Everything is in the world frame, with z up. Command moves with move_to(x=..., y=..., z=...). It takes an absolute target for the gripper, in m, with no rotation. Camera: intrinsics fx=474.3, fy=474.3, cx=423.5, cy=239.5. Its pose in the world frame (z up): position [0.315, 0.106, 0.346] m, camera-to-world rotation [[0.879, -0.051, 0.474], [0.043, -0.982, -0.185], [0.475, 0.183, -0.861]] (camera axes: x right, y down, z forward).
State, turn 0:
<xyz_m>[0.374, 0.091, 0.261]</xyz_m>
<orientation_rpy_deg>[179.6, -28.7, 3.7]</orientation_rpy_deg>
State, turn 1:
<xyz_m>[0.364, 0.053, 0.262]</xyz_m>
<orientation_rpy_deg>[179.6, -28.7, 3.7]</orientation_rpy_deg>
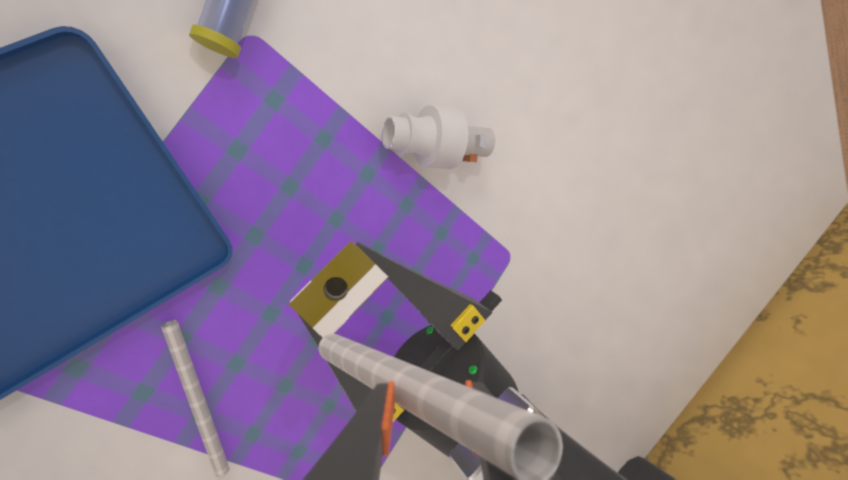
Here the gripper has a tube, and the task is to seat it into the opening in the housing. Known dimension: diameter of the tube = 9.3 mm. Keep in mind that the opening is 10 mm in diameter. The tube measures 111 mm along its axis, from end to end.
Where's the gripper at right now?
[0.364, 0.053, 0.262]

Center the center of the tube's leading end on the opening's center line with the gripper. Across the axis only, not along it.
move_to(x=0.366, y=0.071, z=0.258)
